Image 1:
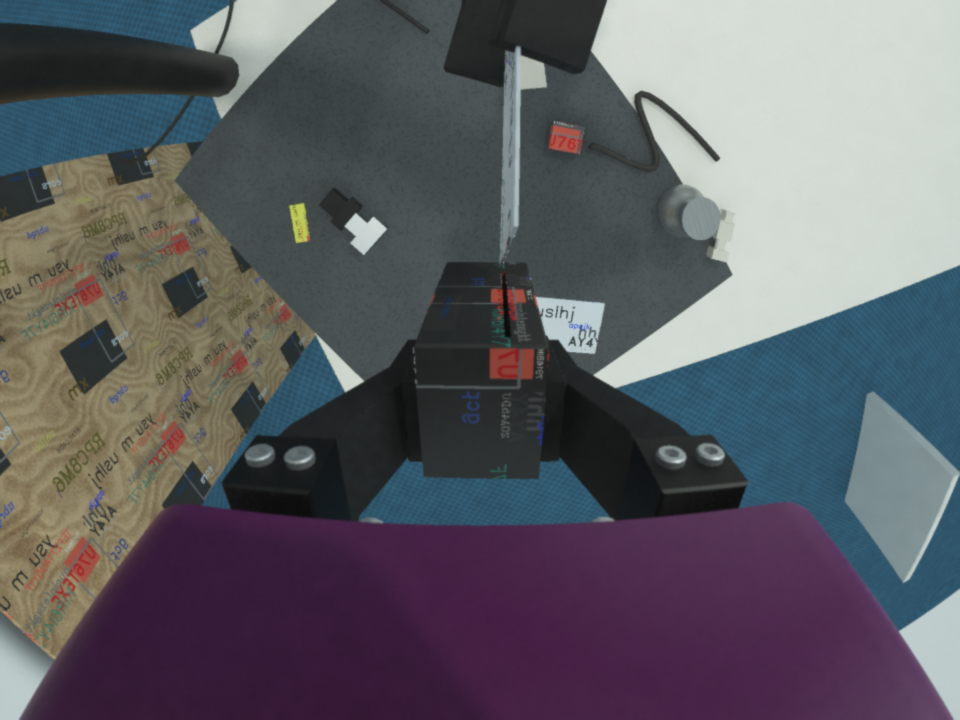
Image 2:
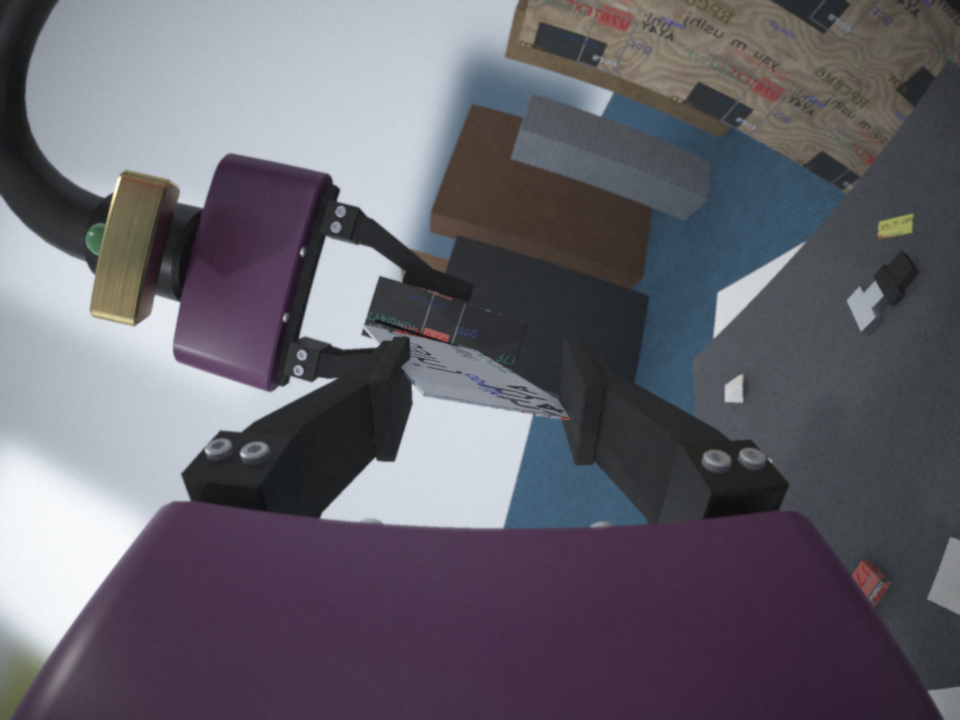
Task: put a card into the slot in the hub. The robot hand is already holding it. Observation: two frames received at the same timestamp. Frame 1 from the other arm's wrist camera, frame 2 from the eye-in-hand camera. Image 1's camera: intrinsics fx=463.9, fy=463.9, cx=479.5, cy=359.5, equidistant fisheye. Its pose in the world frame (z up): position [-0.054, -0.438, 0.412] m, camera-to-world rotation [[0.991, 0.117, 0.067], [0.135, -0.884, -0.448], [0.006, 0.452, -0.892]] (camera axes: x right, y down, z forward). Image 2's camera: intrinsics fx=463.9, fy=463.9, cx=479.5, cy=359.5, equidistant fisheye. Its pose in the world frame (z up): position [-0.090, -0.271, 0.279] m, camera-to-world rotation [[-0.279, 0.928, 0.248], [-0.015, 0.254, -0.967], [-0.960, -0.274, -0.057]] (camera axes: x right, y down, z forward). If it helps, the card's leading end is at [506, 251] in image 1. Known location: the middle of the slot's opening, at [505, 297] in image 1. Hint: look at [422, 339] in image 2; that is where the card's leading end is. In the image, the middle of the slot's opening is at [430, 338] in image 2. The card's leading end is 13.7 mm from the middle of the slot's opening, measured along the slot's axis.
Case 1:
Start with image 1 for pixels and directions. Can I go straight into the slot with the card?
No. Tilt the card's tail end 23.6° toward the viewer, pivoting on its tip. Twist it 2.0° clockwise, as seen from its tail end. Shift the card 2.7 mm away from the viewer. Then slide it straight in.
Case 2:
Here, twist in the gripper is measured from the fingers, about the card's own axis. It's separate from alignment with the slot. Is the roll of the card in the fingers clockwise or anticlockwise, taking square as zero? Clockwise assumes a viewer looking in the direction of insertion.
clockwise
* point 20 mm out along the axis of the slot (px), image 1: [506, 225]
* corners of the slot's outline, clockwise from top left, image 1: [501, 272], [505, 272], [511, 335], [504, 335]
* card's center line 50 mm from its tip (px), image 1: [510, 84]
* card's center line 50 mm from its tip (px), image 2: [466, 372]
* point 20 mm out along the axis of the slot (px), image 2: [427, 342]
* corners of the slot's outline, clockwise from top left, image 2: [377, 319], [485, 354], [484, 357], [376, 322]
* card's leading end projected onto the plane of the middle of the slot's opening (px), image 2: [424, 336]
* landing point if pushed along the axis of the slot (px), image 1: [505, 301]
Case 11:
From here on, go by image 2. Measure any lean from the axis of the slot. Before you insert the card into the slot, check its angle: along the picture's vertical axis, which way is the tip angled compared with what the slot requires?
Up
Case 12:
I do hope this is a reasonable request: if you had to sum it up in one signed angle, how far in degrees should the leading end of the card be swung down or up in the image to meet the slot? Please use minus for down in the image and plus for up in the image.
-8.5°
